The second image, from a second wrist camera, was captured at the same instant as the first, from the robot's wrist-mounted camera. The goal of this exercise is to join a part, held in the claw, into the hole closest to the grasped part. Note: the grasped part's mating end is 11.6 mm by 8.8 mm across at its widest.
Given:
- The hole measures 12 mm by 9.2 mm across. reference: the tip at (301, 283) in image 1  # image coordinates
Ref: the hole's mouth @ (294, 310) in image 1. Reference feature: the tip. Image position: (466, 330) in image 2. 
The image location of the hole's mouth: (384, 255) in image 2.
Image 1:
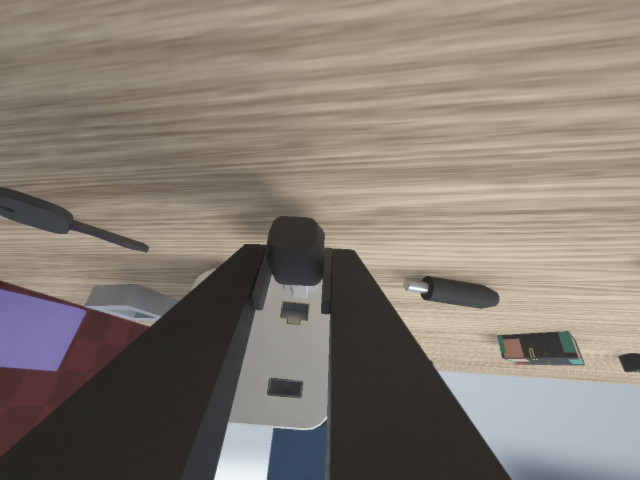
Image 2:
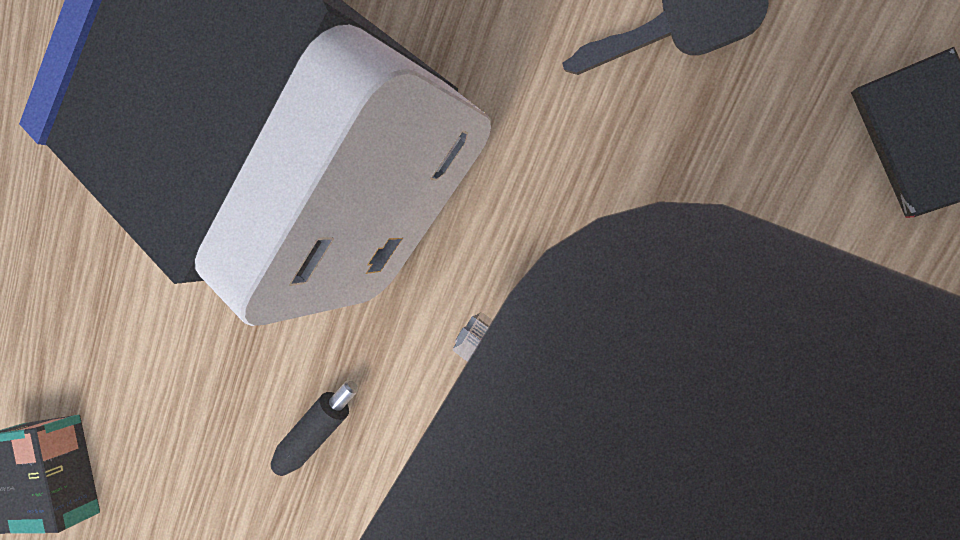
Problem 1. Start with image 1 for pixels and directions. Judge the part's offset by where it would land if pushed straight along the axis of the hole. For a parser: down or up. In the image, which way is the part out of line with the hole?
up
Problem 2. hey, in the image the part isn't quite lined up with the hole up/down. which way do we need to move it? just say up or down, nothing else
down
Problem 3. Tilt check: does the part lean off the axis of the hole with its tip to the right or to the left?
Right
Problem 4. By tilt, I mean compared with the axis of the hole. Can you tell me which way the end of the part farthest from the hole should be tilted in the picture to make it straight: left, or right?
Right
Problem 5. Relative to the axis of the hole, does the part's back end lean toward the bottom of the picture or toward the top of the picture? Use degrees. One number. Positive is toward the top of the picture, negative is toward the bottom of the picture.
0
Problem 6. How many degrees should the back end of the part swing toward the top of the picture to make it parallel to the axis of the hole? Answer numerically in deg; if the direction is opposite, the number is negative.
0
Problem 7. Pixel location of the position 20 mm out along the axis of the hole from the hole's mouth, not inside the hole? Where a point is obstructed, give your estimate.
(296, 298)
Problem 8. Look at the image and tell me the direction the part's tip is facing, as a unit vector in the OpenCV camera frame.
[-0.01, 0.48, 0.88]
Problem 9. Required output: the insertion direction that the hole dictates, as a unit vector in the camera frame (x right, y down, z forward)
[-0.12, 0.48, 0.87]
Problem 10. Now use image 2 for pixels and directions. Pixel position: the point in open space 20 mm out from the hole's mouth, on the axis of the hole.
(434, 300)
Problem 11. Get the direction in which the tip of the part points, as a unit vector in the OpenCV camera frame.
[-0.79, -0.55, 0.28]
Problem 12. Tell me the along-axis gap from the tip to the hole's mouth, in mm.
32.0 mm
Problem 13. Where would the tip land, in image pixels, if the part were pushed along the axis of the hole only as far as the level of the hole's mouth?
(386, 257)
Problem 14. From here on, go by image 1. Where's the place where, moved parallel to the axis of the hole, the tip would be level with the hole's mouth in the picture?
(297, 306)
